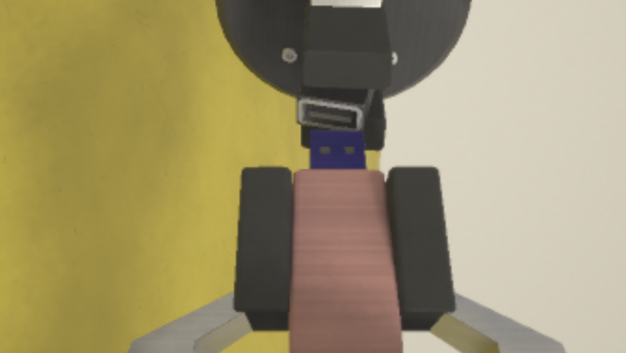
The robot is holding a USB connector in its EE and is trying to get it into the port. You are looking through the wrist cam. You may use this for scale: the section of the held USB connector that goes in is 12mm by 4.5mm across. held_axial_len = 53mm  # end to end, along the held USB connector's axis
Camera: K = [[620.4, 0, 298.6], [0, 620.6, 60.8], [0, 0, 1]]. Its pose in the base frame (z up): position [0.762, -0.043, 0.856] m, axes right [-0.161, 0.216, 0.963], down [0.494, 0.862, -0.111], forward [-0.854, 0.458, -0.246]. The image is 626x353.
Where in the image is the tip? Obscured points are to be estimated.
x=335, y=136
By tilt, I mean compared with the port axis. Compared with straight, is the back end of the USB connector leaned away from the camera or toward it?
Away from the camera
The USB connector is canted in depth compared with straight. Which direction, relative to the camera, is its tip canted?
Toward the camera
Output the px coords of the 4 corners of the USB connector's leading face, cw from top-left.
x=309, y=129, x=363, y=129, x=362, y=142, x=309, y=142
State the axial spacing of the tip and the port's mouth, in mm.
2
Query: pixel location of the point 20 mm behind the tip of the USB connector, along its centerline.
x=339, y=213
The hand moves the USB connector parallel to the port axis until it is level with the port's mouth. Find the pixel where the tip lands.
x=337, y=130
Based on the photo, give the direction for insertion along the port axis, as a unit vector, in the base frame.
[-1.00, 0.00, 0.09]
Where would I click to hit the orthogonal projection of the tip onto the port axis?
x=327, y=121
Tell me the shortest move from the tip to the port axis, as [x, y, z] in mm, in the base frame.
[-0.1, -4.0, -1.2]
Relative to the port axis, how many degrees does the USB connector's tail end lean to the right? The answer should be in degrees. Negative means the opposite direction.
16
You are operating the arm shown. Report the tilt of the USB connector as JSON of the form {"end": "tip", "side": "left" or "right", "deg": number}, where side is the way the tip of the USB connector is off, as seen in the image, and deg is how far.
{"end": "tip", "side": "left", "deg": 16}
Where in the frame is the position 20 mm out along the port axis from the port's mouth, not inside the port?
x=308, y=174
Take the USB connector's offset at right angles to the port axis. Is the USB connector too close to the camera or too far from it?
Too far
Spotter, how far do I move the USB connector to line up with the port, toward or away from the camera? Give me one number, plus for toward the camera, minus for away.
+3 mm
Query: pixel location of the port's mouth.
x=329, y=115
